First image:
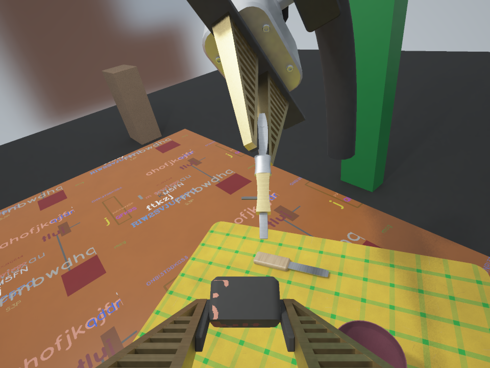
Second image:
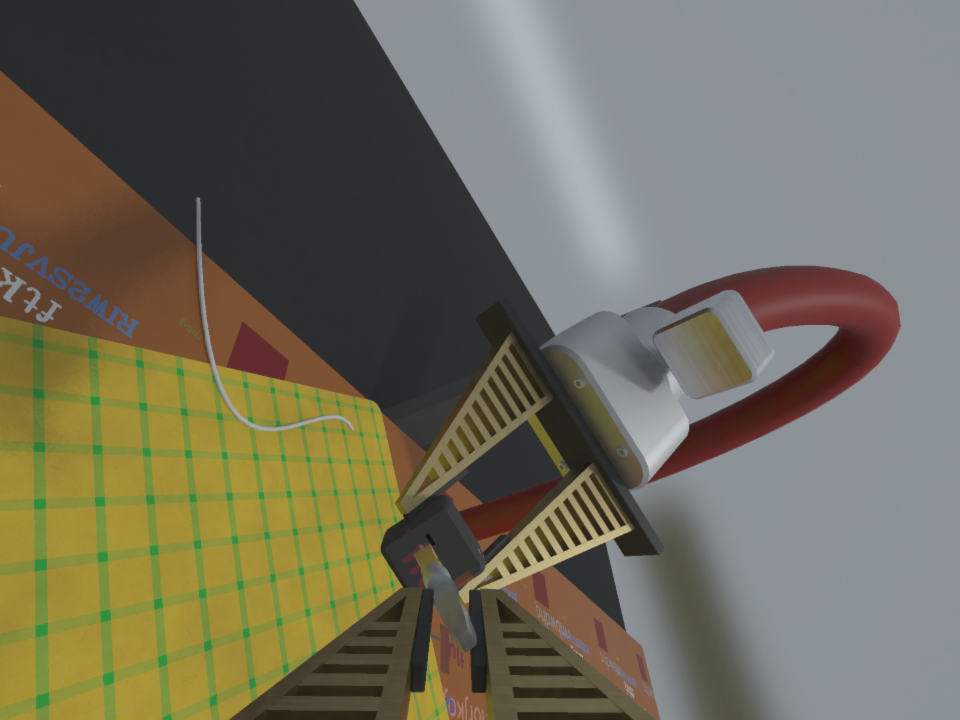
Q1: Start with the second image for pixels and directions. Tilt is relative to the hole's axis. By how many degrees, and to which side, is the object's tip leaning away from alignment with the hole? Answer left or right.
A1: 7 degrees, left
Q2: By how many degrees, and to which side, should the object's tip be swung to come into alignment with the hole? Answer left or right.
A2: 7 degrees, right
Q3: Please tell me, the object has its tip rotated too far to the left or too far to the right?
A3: Too far to the left.
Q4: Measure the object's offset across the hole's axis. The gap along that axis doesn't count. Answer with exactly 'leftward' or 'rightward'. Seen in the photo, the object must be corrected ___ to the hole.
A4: rightward
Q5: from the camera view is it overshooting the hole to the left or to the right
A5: to the left
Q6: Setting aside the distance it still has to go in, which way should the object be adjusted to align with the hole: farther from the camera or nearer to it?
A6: Farther
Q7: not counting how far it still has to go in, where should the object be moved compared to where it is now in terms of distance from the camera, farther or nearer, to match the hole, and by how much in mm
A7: farther, 2.3 mm
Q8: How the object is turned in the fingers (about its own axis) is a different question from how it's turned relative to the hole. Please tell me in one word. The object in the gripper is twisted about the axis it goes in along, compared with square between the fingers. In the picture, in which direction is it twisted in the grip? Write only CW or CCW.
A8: CCW
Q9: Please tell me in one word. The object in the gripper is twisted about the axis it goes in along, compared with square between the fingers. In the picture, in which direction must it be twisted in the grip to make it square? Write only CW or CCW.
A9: CW
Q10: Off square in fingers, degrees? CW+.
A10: -30°
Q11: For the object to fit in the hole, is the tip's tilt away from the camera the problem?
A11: Yes
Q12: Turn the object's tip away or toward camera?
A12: toward
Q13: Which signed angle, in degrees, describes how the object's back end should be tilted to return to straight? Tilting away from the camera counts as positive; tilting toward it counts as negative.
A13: +6°
